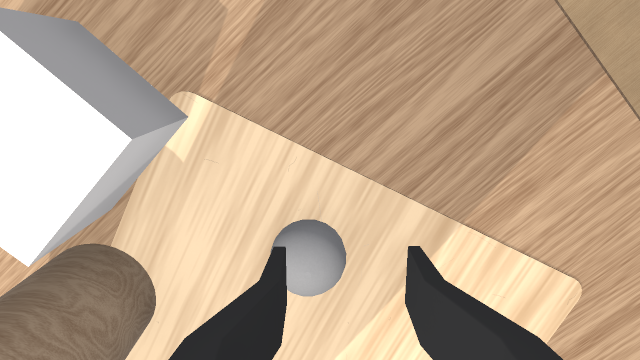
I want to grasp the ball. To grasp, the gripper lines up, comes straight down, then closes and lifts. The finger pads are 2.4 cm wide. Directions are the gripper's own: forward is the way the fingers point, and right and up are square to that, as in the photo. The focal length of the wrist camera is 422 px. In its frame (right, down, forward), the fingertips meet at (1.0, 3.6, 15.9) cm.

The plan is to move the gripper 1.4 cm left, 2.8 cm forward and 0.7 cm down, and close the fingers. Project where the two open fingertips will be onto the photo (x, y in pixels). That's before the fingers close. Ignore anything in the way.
(259, 259) and (360, 258)

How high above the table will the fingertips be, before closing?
2.0 cm

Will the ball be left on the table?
No
